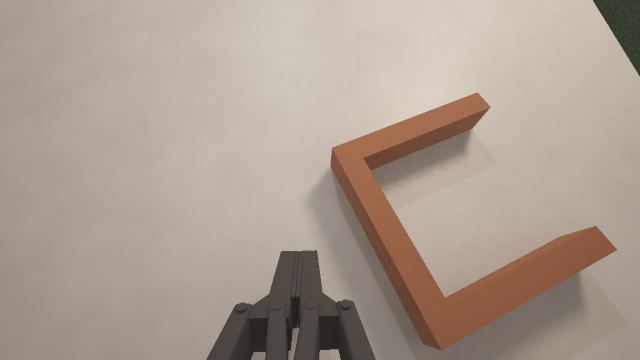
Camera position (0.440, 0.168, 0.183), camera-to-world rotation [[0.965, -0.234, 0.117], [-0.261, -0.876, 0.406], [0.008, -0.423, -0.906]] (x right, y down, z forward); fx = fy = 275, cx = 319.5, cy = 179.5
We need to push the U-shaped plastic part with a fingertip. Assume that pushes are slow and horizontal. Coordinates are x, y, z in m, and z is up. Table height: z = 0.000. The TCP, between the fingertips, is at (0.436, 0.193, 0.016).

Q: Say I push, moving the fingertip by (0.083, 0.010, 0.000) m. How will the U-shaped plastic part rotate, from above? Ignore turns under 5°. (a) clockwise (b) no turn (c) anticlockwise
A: b

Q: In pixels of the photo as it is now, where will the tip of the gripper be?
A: (422, 213)

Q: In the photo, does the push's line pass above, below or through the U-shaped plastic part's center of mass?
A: Through it

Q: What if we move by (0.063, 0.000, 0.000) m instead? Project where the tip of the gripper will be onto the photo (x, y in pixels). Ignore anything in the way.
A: (399, 237)
